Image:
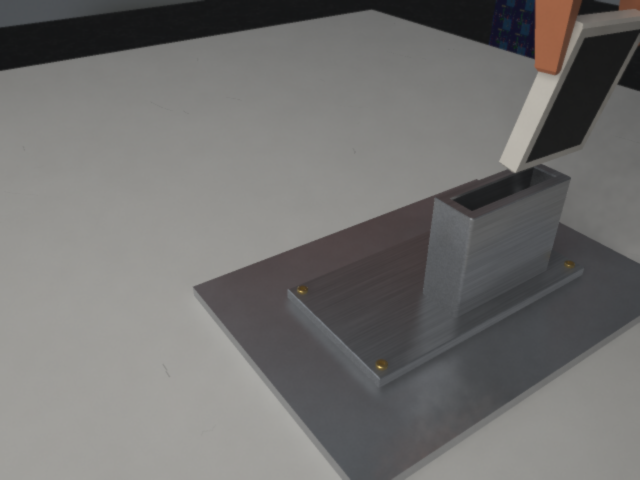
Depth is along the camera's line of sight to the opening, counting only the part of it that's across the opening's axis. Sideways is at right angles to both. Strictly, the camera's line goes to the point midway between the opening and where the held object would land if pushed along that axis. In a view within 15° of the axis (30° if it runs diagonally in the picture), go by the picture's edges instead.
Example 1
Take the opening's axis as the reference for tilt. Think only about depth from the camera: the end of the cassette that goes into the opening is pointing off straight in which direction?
Away from the camera

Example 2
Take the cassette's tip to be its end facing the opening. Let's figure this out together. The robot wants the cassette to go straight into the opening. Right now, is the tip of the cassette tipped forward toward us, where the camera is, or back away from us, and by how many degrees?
Back away from us, 2 degrees.

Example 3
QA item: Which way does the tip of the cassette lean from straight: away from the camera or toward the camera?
The tip leans 2° away from the camera.

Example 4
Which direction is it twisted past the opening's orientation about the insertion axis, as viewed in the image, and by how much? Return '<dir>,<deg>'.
counterclockwise,3

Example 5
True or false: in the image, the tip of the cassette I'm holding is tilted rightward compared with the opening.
False

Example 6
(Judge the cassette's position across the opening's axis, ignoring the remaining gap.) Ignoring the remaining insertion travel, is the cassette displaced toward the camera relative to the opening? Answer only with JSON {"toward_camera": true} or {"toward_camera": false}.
{"toward_camera": false}

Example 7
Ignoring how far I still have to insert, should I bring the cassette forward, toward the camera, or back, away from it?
I should bring it forward.

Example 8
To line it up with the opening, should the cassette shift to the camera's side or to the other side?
the camera's side

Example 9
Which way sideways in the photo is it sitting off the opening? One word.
right

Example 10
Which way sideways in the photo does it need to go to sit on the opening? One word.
left
